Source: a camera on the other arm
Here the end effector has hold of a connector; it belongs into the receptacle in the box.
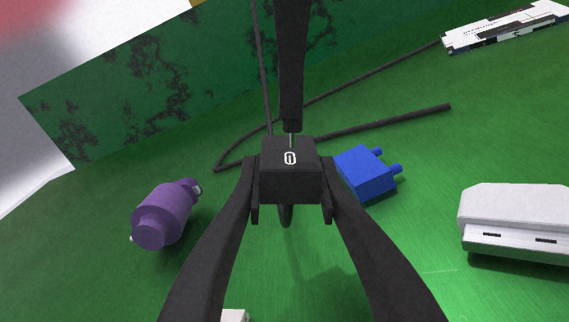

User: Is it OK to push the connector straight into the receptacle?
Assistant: No. Shift the connector 0.001 m left and 0.002 m to the far side. Then guide it straight in.
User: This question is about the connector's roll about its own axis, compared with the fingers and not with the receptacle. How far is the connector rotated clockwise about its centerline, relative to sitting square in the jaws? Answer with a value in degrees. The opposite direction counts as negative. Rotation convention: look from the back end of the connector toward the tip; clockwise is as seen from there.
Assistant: 0
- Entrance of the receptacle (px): (289, 158)
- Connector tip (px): (291, 143)
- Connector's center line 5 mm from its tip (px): (292, 131)
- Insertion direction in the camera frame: [0.00, 0.90, 0.44]
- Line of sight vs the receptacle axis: 61°
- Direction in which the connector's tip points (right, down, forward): [0.02, 0.90, 0.44]
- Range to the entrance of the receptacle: 12.3 cm
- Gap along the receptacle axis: 0.007 m
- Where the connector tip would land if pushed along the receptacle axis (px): (291, 160)
